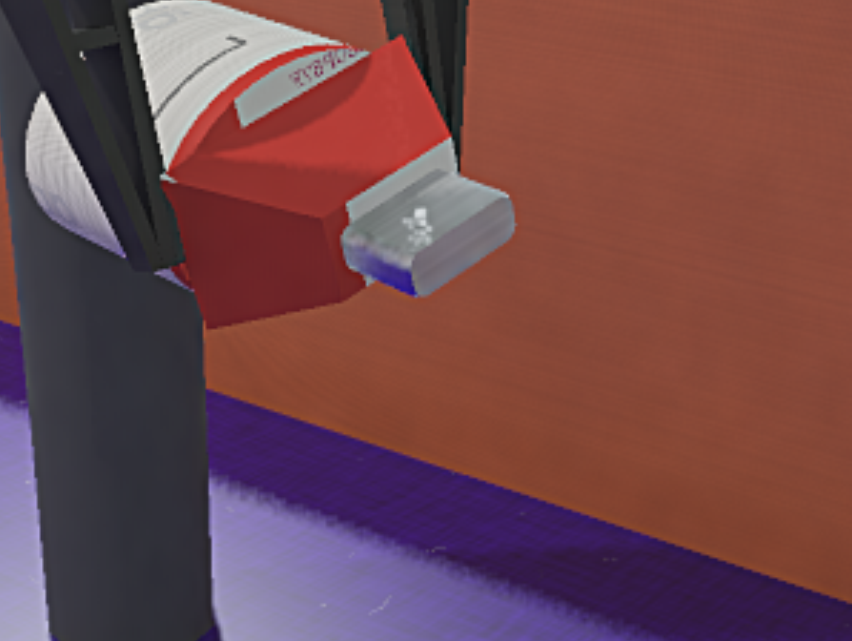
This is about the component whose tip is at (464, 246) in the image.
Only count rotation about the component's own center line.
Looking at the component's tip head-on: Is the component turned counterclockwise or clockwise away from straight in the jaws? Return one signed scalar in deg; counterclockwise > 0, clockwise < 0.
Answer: 14

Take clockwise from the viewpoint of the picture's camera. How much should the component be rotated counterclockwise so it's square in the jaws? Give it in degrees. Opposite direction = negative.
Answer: -14

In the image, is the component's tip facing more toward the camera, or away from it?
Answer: toward
